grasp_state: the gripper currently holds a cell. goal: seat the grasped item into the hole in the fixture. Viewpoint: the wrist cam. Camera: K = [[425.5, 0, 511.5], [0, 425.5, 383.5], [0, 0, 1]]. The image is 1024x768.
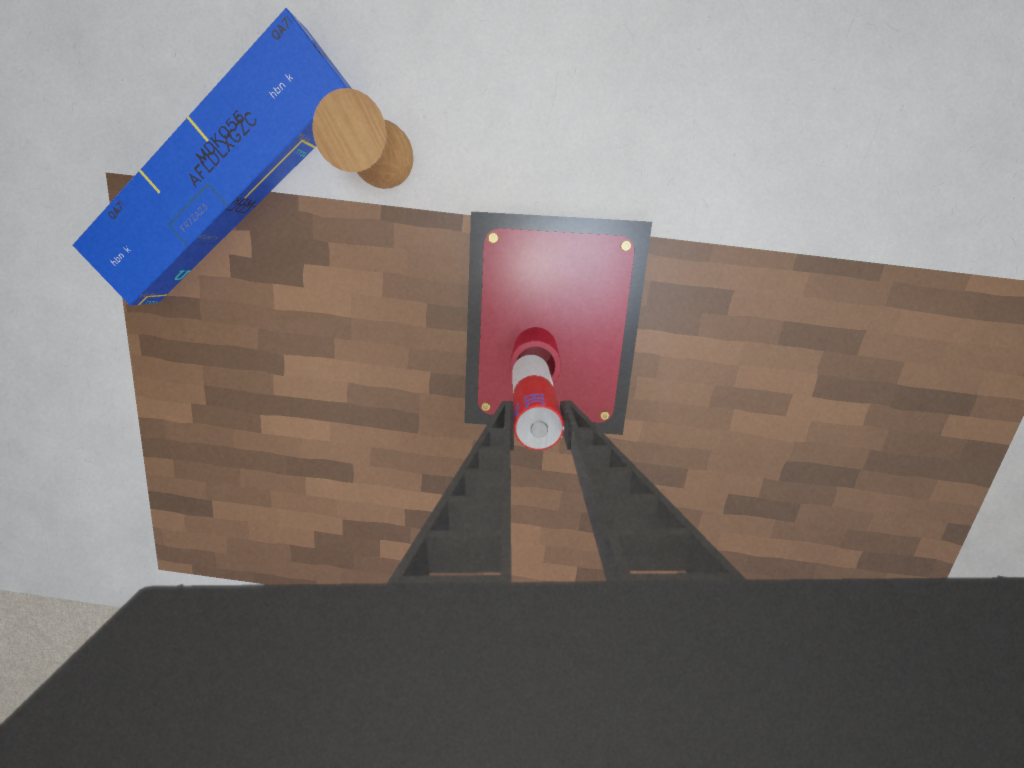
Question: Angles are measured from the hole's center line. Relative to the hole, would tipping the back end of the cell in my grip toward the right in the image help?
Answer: No
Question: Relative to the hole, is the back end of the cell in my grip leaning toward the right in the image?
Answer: Yes
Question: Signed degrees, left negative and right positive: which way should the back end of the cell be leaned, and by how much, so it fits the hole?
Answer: -3°
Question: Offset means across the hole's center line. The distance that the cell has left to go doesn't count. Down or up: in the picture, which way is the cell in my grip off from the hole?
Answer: down
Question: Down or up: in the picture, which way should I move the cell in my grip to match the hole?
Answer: up
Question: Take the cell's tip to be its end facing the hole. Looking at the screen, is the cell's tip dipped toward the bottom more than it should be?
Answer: No
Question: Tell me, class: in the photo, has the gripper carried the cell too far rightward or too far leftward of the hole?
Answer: It has carried it too far leftward.
